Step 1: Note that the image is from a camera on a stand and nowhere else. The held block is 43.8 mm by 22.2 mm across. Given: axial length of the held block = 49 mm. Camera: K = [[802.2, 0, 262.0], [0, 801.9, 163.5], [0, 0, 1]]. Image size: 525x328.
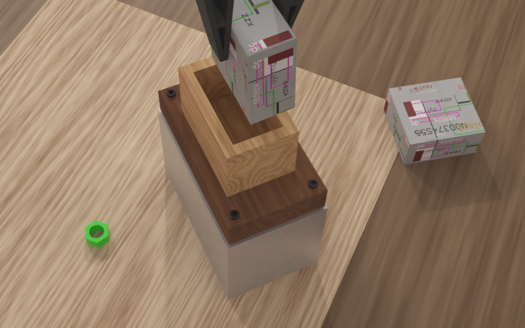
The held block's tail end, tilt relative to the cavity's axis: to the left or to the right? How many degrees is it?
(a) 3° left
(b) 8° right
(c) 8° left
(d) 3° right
a

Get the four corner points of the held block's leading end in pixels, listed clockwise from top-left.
[213, 58], [253, 43], [293, 107], [251, 124]

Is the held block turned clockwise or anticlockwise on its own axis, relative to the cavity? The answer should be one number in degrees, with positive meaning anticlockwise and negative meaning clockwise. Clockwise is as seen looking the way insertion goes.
0

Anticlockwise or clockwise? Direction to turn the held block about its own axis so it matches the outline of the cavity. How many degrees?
0°

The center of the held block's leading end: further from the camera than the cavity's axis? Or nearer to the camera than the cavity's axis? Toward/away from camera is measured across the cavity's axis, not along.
Further

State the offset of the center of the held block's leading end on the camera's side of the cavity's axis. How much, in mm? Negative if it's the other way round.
-2

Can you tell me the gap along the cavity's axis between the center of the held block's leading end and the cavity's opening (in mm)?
10

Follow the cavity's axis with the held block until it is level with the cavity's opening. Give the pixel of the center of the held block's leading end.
[252, 95]

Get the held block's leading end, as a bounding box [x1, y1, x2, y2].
[213, 43, 293, 124]

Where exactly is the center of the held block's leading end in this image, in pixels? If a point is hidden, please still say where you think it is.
[252, 82]

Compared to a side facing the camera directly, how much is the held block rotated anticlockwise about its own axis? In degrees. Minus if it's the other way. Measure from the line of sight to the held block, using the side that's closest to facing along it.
23

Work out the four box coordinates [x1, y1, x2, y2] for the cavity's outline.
[193, 56, 283, 145]

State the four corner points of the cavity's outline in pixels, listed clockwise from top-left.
[193, 72], [241, 56], [283, 126], [233, 145]

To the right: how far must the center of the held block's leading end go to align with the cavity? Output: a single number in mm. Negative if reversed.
-7

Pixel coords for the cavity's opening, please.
[237, 98]

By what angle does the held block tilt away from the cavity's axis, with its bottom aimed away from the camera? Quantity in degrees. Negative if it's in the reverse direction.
1

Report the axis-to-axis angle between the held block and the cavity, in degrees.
3
